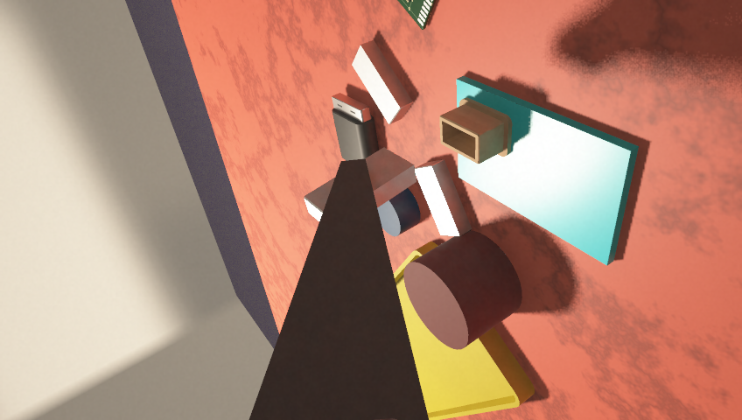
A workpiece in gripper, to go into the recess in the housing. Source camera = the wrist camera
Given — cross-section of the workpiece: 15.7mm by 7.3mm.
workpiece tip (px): (400, 163)
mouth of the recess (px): (458, 139)
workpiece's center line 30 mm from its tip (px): (330, 208)
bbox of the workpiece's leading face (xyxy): [385, 148, 416, 179]
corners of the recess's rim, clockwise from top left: (441, 120), (475, 137), (475, 159), (442, 141)
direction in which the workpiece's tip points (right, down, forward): [0.77, -0.51, 0.38]
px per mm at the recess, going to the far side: 1.6
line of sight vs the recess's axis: 55 degrees
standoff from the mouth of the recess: 24.1 mm
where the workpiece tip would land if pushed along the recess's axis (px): (453, 137)

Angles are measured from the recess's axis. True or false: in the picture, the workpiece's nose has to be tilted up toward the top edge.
False

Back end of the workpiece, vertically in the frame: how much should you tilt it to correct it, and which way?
6°, up

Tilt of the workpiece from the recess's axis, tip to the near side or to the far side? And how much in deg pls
near side, 1 degree

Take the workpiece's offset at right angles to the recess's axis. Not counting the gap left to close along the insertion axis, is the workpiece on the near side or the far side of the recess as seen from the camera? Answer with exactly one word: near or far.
far

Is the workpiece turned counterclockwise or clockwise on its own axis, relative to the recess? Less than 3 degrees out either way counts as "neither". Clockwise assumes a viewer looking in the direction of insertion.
neither

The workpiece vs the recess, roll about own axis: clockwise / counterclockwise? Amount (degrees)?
clockwise, 1 degree
